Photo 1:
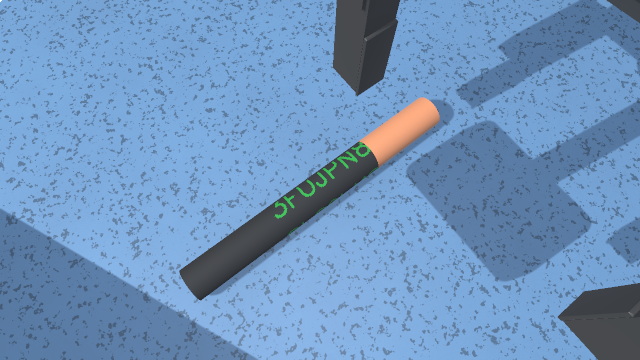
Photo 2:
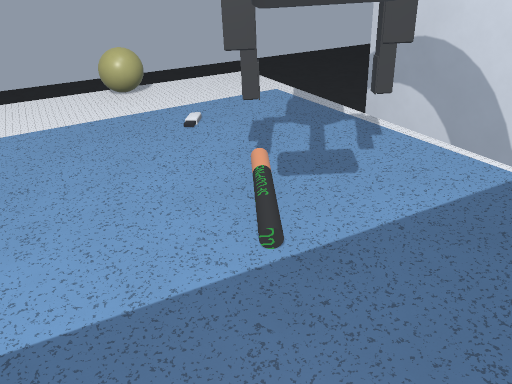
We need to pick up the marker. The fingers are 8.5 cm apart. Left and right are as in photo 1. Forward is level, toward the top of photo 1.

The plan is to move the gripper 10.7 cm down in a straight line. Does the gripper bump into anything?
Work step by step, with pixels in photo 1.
Path of the gripper's tip: (460, 185) to (396, 251)
Height above the table: 7.5 cm to -3.2 cm
After 5.9 cm, a finger hits the marker at (363, 152).
Answer: Yes.
